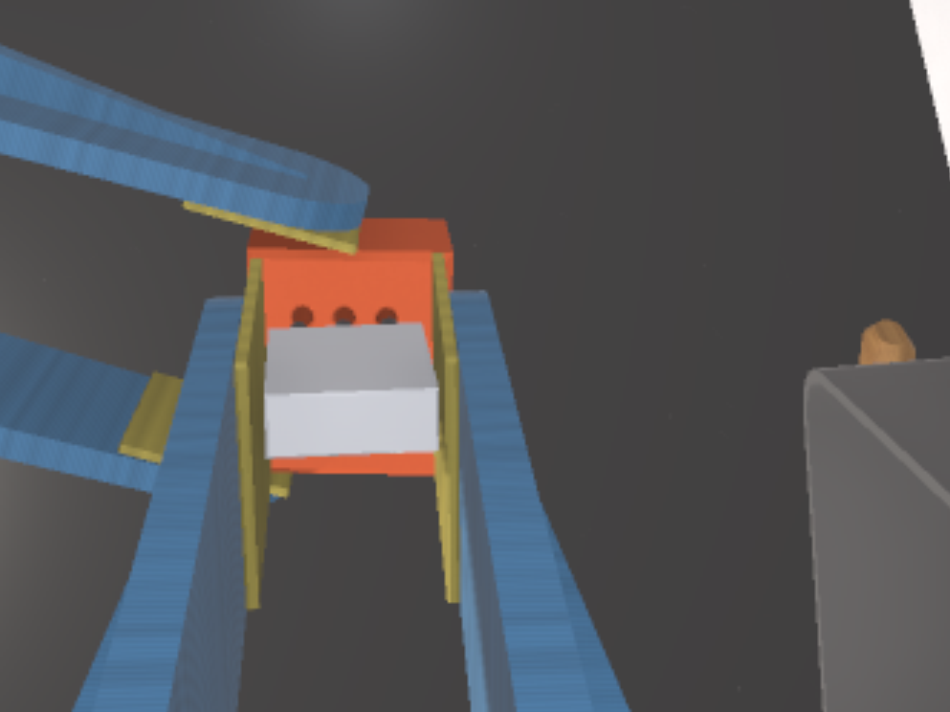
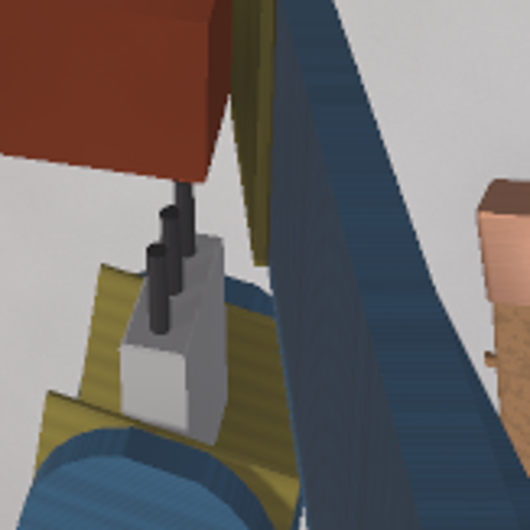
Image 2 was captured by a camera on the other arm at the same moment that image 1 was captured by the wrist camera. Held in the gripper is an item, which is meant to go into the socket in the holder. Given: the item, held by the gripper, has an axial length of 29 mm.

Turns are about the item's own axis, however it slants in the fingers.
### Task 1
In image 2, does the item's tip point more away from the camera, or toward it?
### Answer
toward
